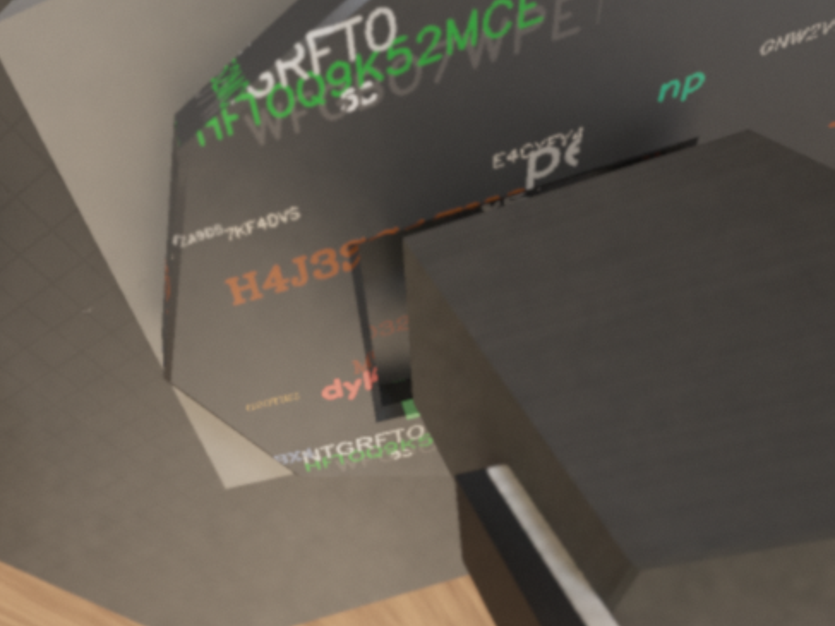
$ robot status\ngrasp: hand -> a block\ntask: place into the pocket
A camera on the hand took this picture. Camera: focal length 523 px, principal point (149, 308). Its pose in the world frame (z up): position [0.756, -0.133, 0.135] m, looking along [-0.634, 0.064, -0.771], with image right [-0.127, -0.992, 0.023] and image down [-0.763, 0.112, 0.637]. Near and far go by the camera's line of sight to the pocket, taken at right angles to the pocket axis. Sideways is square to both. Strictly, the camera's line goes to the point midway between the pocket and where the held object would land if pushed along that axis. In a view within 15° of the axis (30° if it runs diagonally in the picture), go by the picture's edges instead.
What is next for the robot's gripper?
Swing the block's tail end 3° closer to the camera, pivoting on its leading end. Shift the block 6 mm left and 3 mm farther from the camera. Then slide it straight in.
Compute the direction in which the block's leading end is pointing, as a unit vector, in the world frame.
[0.05, 0.02, -1.00]
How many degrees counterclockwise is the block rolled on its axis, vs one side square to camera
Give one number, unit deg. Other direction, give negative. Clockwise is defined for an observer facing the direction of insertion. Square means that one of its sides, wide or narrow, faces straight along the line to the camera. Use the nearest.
-29
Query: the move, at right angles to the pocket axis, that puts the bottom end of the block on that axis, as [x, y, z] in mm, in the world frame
[-5.8, 2.5, 0.0]
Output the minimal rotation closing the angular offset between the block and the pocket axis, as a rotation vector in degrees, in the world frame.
[-1, 3, 0]
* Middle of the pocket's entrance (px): (503, 309)
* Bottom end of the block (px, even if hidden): (543, 293)
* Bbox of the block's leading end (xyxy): [404, 132, 740, 399]
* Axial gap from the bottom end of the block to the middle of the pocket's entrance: 3 mm
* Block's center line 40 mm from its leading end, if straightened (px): (791, 546)
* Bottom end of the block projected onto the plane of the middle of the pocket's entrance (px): (530, 280)
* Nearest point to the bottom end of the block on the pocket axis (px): (514, 323)
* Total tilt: 3°
